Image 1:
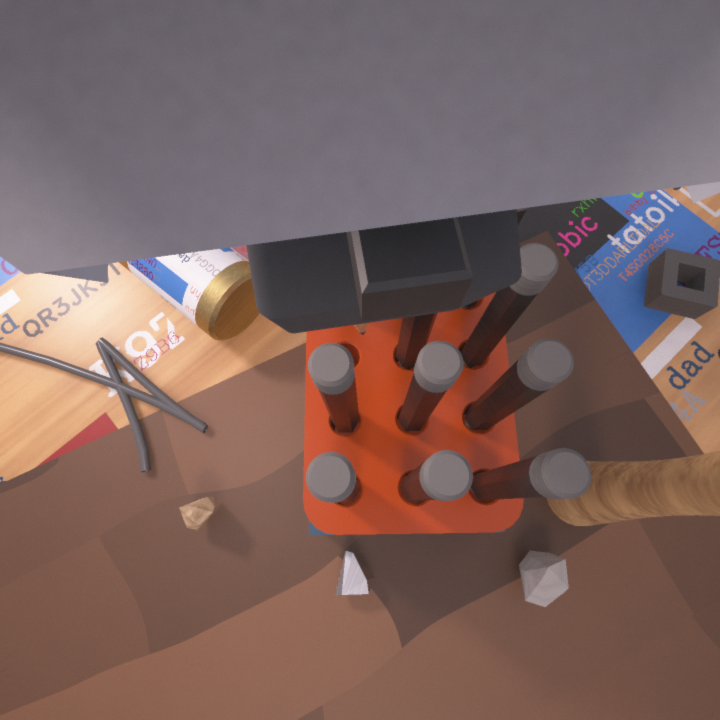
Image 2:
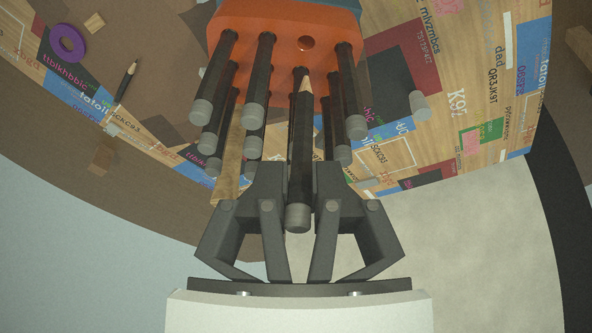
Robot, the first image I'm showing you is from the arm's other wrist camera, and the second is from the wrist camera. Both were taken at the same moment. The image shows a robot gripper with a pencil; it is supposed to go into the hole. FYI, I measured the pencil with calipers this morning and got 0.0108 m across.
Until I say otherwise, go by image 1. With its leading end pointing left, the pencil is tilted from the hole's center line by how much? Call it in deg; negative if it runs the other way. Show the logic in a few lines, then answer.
Leading end at x=362, y=333
10 mm back along its center line: x=361, y=324
If it were straight, that would be at x=362, y=323
The difference has a component of 0.9 px left
At about 2.96 px/mm, that's 0.9 / 2.96 = 0.3 mm
Its tail end leans asin(0.3 / 10) = 2° that way, so its leading end points right
Answer: -2

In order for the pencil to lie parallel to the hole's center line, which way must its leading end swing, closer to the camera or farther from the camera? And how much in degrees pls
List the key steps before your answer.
If it were straight, the pencil would be seen about 20° from end-on
It's seen about 18° from end-on
Its tail end leans 20 - 18 = 2° closer to the camera, so its leading end points farther from the camera
Answer: closer, 2°
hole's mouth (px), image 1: x=345, y=356
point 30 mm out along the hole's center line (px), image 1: x=341, y=329
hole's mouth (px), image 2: x=305, y=43
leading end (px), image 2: x=306, y=71
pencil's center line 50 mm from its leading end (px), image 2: x=303, y=131
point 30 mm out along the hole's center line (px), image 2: x=305, y=70
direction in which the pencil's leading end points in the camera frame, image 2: [0.06, -0.83, 0.55]
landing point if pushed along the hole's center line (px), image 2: x=306, y=52
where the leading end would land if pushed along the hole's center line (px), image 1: x=363, y=352

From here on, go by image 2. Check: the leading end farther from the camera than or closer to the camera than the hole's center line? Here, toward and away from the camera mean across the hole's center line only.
farther
